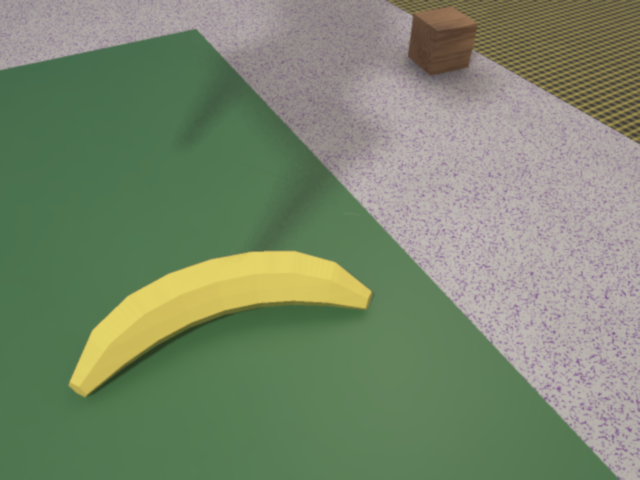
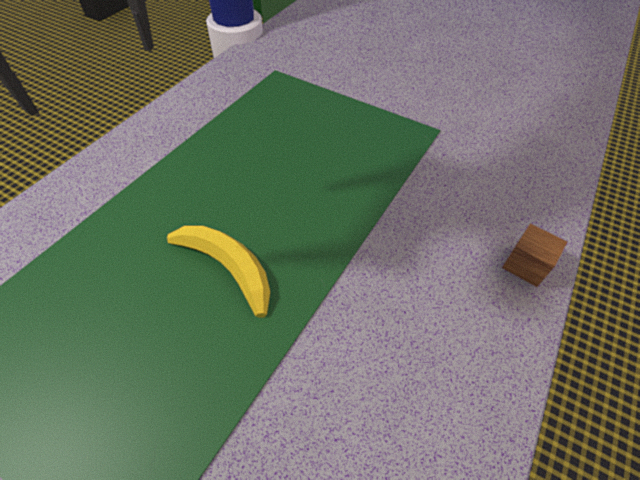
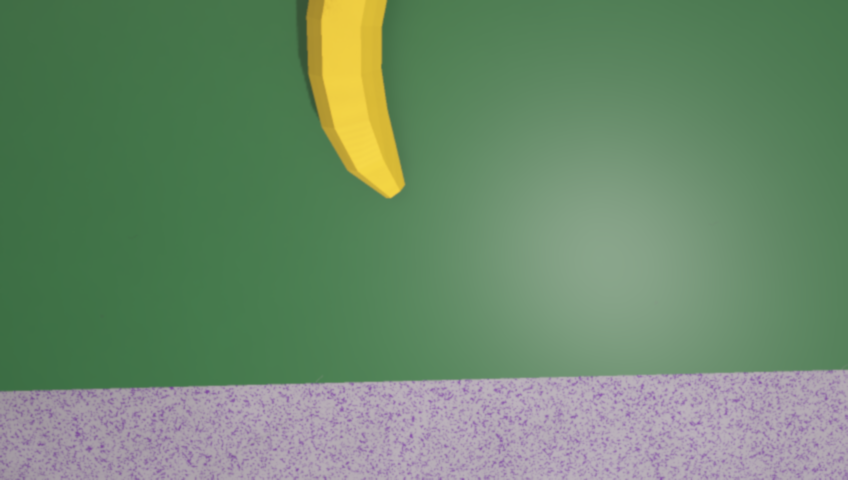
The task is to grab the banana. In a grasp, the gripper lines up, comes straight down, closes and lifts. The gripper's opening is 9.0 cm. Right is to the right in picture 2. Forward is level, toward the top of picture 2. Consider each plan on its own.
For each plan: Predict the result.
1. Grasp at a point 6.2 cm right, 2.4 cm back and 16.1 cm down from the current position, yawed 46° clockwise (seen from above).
It slips out of the fingers as they lift.
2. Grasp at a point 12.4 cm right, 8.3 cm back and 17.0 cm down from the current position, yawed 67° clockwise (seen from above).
A finger catches its edge, and pushes it aside.
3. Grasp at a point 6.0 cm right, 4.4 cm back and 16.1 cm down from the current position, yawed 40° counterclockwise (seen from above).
It slips out of the fingers as they lift.
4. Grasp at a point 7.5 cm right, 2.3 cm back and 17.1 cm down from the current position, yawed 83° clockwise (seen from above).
A finger hits the banana on the way in.
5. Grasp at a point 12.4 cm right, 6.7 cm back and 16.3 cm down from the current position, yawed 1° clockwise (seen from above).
The fingers miss it, and close on air.
